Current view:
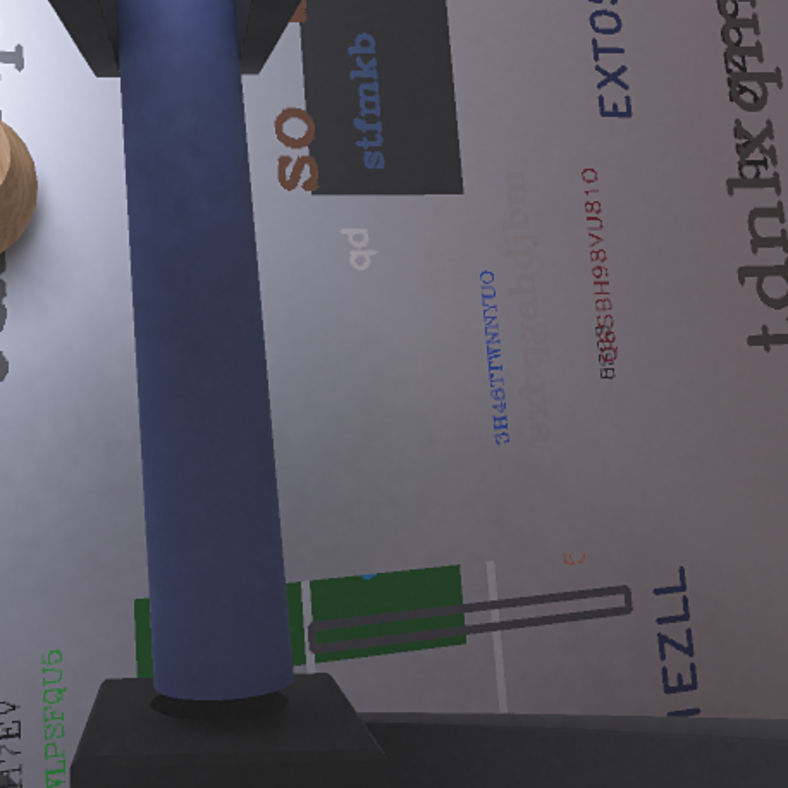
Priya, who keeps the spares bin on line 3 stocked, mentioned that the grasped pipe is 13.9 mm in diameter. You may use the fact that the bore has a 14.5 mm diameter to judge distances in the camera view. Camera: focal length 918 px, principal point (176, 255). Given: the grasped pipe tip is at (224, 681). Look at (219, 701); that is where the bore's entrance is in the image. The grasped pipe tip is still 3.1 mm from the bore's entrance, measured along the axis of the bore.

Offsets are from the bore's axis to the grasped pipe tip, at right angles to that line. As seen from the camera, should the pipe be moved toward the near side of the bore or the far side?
far
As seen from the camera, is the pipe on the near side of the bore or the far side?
near
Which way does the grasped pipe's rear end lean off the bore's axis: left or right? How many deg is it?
left, 2°
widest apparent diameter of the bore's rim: 139 px
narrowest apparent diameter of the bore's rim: 36 px
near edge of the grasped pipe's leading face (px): (224, 699)
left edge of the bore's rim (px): (150, 702)
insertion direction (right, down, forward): [0.03, 0.98, -0.22]
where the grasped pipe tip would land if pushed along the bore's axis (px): (225, 715)
